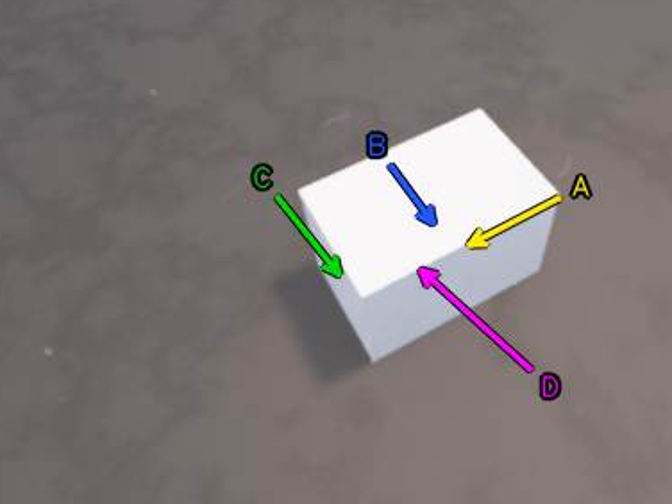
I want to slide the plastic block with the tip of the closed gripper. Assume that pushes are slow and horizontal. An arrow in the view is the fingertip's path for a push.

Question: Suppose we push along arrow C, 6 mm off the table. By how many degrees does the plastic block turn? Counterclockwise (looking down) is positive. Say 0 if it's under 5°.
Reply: 31
